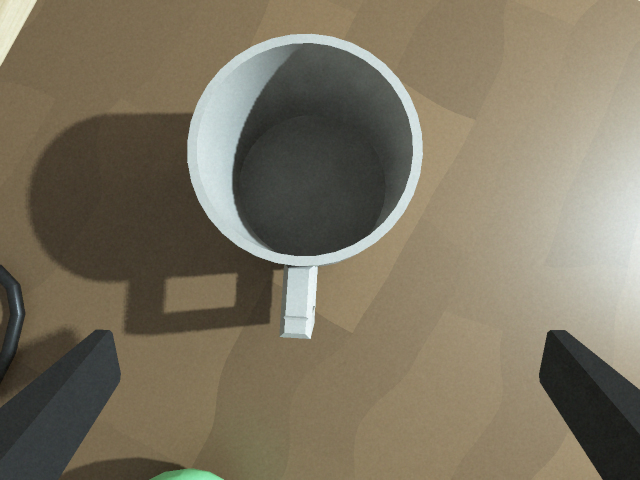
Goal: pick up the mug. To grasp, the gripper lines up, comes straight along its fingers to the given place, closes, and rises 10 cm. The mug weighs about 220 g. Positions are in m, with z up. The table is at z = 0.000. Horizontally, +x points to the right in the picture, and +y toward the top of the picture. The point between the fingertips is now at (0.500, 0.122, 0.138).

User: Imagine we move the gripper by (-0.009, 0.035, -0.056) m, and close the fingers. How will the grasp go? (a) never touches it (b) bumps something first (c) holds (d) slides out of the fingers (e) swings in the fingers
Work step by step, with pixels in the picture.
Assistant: Open fingertips: (165, 227) and (439, 226)
Their height above the table: 0.082 m
Way in: clear.
The fingers overlap it by 0.004 m from their tips.
They meet a corner or a slope.
That's too steep for friction to hold.
Answer: d

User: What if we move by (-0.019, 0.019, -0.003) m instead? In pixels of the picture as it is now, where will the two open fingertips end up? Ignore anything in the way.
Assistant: (47, 272) and (454, 271)

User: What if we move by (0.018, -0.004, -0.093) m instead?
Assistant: (255, 322) and (483, 322)
